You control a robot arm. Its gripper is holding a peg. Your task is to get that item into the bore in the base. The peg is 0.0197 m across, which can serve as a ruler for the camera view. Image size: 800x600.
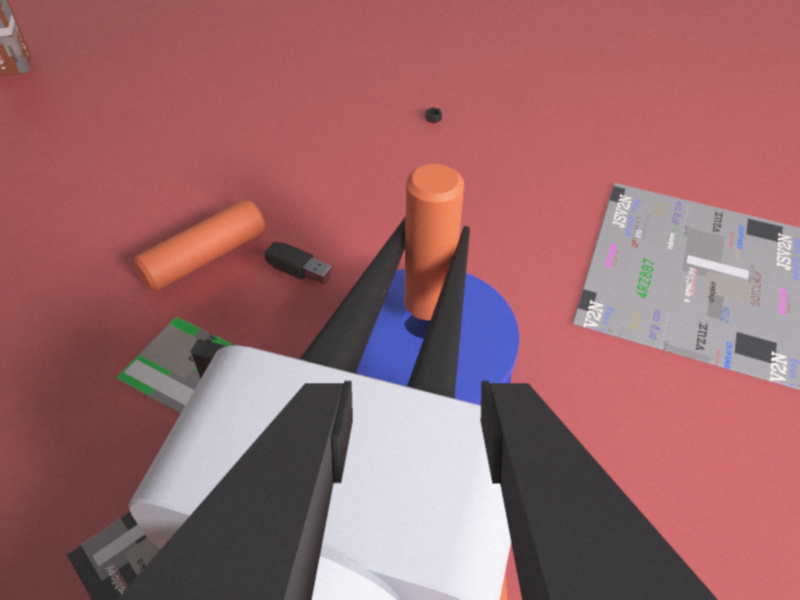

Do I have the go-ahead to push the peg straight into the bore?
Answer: Yes. It's lined up and straight, so guide it straight in.
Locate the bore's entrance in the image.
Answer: (427, 319)
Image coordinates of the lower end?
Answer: (428, 304)
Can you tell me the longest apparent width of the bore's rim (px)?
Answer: 49 px
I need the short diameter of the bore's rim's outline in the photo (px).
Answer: 38 px
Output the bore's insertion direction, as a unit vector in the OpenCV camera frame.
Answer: [-0.01, 0.65, 0.76]
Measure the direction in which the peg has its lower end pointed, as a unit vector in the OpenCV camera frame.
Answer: [-0.01, 0.65, 0.76]
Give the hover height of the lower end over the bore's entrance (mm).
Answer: 10.0 mm
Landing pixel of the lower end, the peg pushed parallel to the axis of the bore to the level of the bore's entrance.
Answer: (427, 319)
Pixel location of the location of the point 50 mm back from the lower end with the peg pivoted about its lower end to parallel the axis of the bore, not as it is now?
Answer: (433, 213)
